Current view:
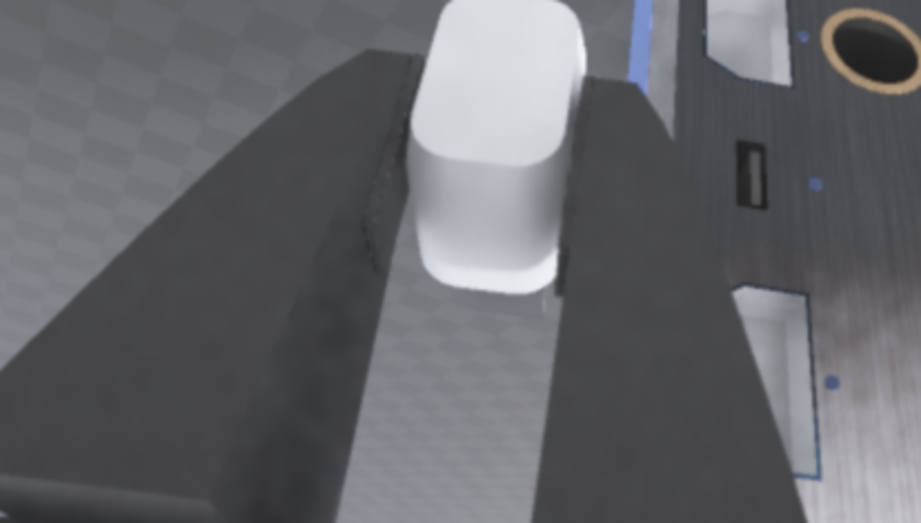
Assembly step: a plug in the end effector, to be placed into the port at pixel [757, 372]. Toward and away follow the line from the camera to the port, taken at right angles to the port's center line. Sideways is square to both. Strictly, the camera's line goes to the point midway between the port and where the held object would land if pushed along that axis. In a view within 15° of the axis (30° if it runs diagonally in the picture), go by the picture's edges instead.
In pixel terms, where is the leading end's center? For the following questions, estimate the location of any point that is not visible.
(502, 232)

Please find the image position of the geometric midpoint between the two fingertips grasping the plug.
(504, 93)

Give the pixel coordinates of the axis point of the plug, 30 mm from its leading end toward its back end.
(500, 94)

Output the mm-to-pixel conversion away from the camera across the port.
7.1

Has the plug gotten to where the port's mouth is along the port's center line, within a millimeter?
yes

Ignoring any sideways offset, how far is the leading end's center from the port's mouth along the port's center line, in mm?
0.9 mm

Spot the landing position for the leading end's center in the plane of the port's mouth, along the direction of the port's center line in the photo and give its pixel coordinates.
(502, 235)

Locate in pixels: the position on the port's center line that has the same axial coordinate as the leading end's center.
(759, 369)

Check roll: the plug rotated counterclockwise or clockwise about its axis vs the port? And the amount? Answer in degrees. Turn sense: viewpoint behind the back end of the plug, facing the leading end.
clockwise, 0.7°

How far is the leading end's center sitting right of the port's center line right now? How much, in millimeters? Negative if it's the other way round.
-37.7

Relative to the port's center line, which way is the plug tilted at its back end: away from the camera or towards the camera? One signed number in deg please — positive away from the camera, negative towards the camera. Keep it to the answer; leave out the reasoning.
-2.7

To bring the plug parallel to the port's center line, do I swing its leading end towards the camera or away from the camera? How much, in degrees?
towards, 2.7°

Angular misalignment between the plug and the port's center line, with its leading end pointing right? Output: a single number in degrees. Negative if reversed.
+4.2

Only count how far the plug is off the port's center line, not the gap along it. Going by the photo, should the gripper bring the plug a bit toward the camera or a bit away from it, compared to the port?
A bit toward the camera, 3.1 mm.
